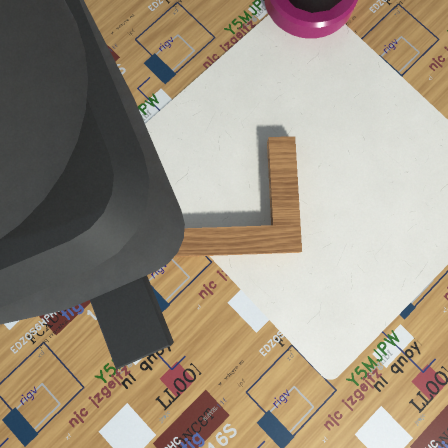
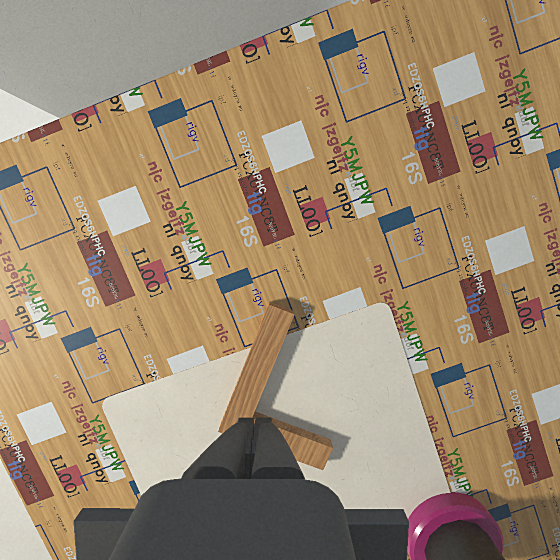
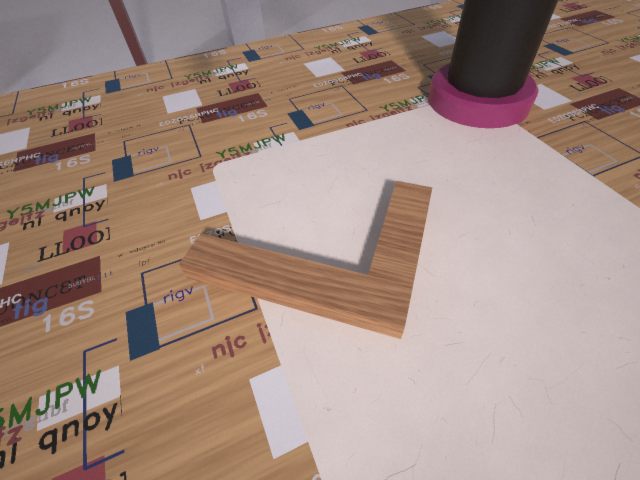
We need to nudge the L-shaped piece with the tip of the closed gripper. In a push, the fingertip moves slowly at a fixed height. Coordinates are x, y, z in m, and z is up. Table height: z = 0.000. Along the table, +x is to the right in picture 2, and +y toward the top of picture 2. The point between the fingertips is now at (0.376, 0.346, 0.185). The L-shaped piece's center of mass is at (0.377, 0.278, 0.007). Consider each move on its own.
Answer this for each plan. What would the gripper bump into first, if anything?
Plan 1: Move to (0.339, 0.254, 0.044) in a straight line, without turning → Nothing
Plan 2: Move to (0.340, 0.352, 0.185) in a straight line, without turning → Nothing
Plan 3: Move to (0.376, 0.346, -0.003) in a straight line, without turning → The L-shaped piece
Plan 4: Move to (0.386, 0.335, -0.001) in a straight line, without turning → The L-shaped piece
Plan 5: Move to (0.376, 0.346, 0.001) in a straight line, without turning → The L-shaped piece
